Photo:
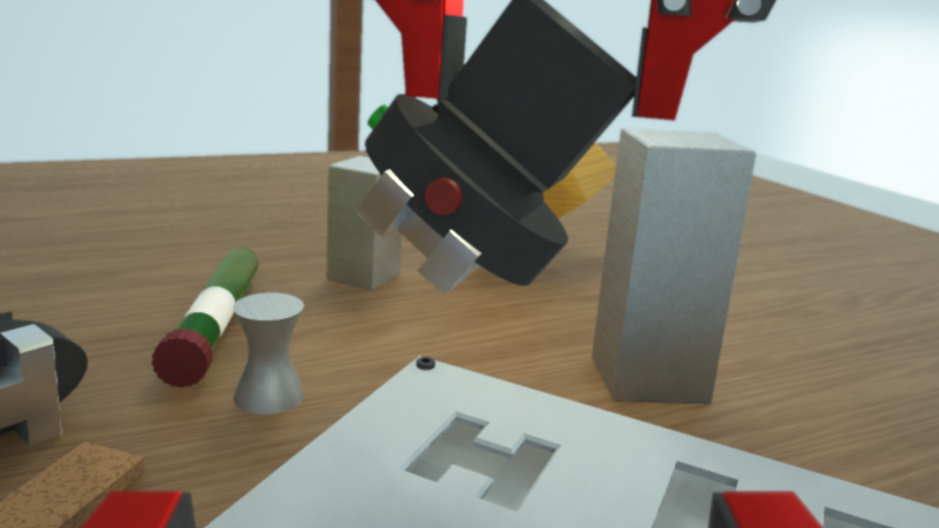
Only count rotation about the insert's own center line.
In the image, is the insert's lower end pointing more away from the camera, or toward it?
Away

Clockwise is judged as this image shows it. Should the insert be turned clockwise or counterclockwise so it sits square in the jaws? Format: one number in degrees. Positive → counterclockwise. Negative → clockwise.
8

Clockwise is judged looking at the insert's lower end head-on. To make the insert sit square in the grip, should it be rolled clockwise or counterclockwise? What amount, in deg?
Clockwise, 8°
